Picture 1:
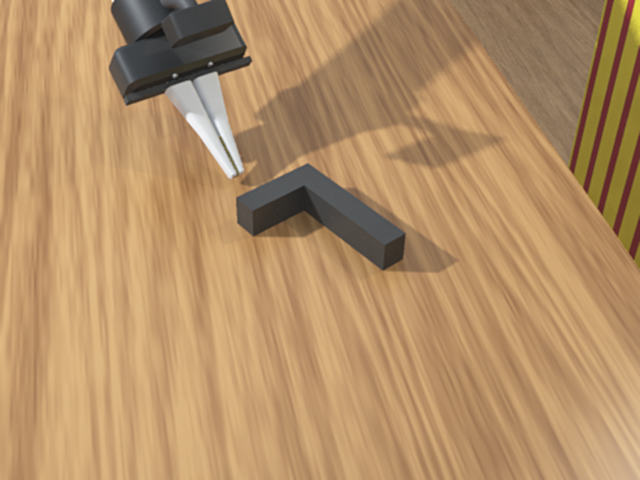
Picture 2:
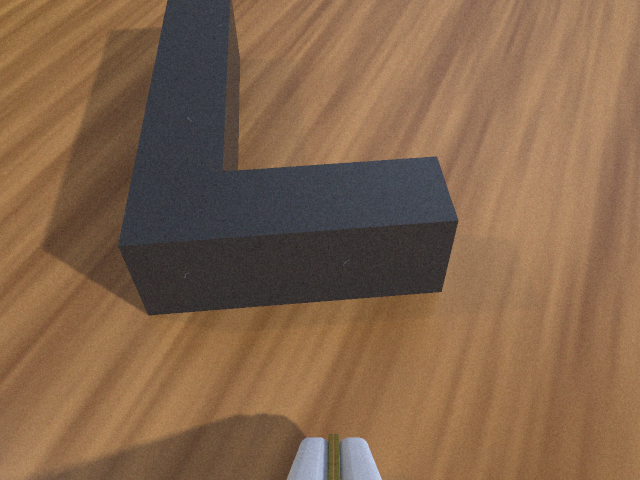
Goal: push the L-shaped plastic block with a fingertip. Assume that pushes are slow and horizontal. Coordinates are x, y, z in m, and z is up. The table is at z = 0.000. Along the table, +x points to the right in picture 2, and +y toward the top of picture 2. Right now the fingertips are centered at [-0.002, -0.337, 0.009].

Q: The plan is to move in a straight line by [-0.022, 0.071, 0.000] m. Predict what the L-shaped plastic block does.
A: It slides along with almost no turn.

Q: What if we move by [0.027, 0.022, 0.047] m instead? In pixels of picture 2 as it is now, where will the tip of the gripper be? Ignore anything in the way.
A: [502, 203]
